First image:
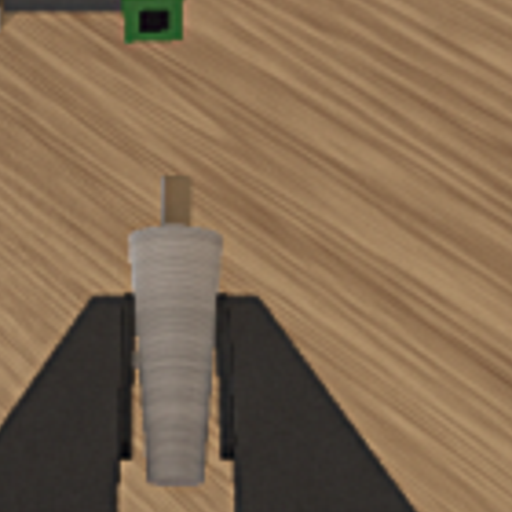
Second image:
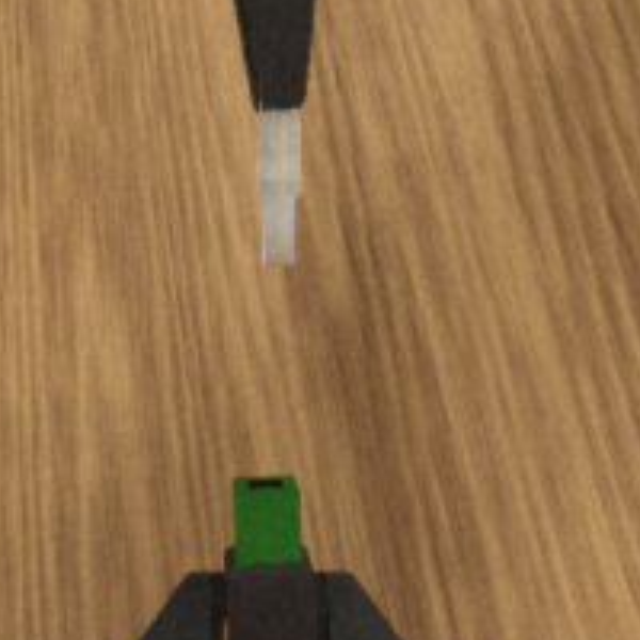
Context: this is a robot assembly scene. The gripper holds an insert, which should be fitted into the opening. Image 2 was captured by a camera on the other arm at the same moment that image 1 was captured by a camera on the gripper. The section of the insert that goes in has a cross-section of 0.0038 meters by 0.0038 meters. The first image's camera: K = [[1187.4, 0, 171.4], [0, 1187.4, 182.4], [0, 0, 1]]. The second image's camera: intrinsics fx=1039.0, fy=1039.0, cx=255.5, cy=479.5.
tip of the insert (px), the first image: [176, 184]
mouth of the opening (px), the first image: [154, 20]
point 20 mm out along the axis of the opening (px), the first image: [164, 129]
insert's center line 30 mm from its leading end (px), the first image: [175, 401]
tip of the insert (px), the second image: [278, 263]
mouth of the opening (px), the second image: [264, 484]
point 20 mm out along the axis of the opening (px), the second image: [259, 323]
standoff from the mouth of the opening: 27.0 mm
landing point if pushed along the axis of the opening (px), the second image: [285, 481]
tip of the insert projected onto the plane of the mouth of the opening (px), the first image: [160, 34]

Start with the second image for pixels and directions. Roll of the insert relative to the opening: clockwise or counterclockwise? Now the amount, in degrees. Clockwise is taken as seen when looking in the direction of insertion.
Unclear from this view: probably between 5.0° clockwise and 27.0° counterclockwise. A closer look or another angle would help.

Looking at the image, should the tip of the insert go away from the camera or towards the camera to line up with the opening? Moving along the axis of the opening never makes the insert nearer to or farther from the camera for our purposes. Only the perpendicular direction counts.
towards

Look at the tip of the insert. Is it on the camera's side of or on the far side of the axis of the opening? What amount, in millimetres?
far side, 1.1 mm

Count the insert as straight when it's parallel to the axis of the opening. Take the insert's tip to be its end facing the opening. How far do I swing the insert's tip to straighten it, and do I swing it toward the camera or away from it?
4.5°, toward the camera

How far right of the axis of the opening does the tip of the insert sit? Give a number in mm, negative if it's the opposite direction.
2.6

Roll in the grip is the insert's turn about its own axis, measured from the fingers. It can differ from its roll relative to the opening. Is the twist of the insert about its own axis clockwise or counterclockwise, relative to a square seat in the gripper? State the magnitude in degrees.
Can't tell exactly from this view: somewhere between 22.0° clockwise and 9.0° counterclockwise. I'd look again from closer, or from another side.
